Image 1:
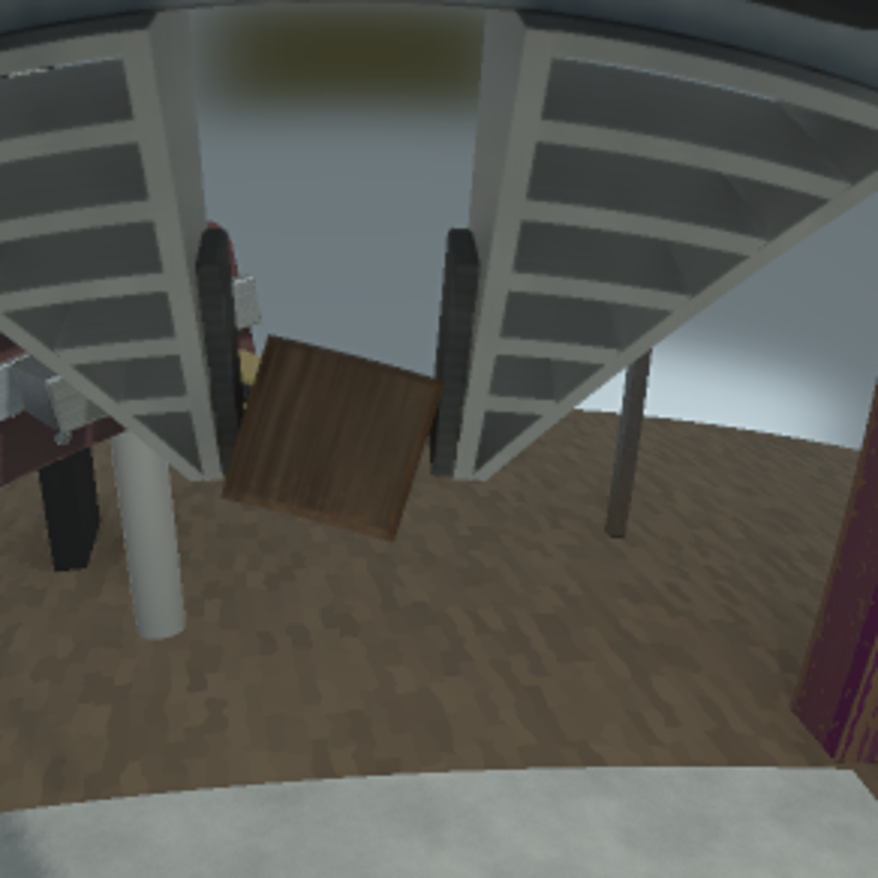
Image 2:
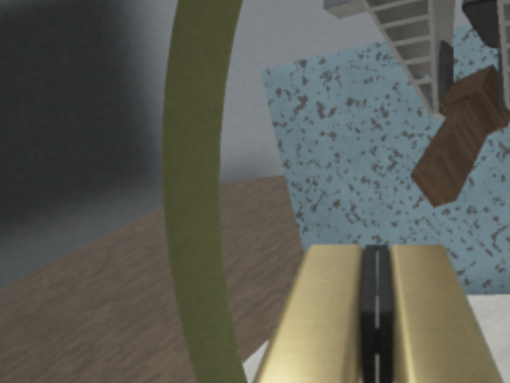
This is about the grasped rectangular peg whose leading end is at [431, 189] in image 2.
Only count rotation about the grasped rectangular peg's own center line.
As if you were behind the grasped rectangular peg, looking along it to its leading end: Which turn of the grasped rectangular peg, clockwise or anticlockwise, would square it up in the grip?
Anticlockwise
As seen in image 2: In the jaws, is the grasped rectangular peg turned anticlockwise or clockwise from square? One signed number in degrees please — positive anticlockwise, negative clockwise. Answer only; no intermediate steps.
16
